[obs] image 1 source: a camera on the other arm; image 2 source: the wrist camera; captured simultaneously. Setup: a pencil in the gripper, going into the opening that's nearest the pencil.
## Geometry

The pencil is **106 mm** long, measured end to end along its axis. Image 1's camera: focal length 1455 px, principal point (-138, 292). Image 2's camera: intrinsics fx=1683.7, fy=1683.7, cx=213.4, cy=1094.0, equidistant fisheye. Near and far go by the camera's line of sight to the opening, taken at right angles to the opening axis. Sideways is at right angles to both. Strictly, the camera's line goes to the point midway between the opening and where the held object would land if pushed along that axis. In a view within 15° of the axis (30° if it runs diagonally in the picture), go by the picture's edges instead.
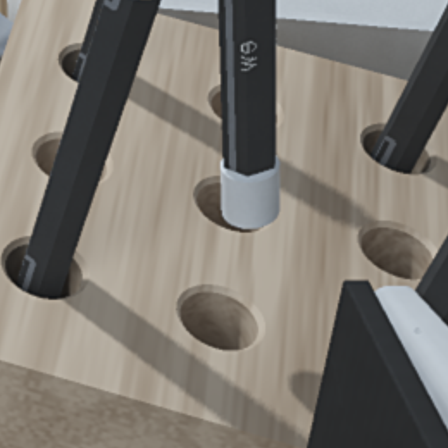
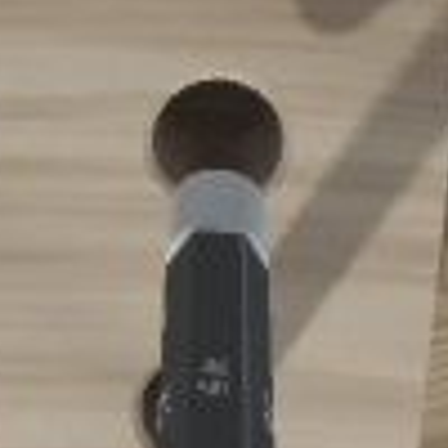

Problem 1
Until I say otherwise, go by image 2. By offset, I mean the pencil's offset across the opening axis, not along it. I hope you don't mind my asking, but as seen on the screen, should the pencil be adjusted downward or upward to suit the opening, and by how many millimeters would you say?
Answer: Upward, 2 mm
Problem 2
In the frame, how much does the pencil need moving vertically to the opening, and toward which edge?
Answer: 2 mm, toward the top edge
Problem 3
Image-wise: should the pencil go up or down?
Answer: Up
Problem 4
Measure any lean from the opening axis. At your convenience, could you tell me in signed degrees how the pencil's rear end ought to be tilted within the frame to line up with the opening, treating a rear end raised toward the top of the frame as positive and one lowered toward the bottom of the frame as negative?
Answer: +19°
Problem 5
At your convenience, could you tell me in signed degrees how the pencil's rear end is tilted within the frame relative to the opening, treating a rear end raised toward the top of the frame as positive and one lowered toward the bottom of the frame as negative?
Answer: -19°
